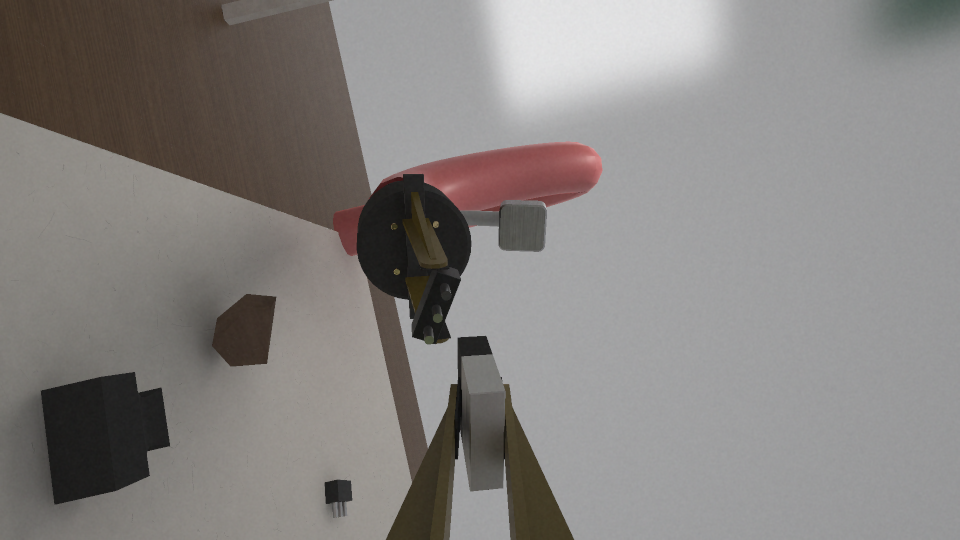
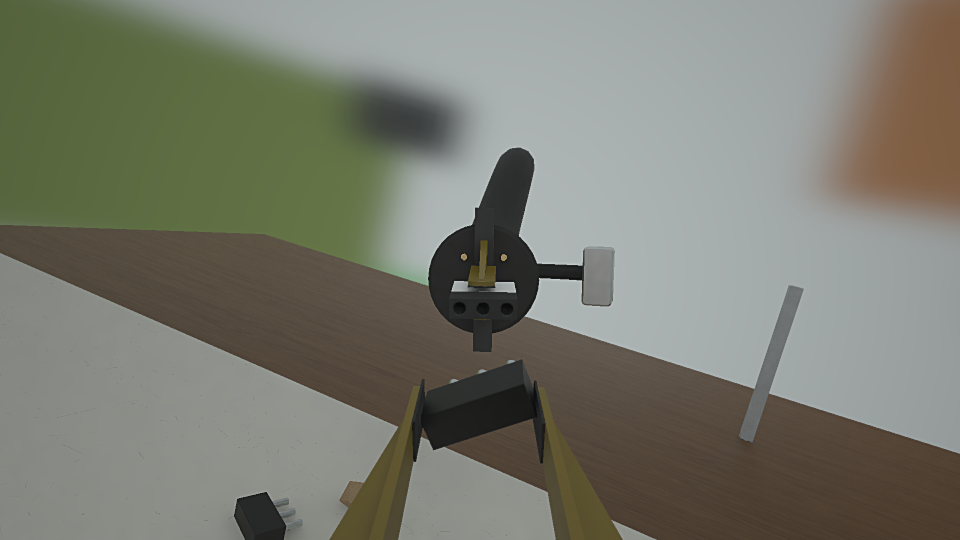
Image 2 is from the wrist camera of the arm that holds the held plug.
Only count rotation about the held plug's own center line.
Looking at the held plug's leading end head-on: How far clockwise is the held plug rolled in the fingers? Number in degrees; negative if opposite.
+22

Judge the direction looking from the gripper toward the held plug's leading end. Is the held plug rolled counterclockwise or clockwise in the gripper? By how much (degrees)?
counterclockwise, 22 deg
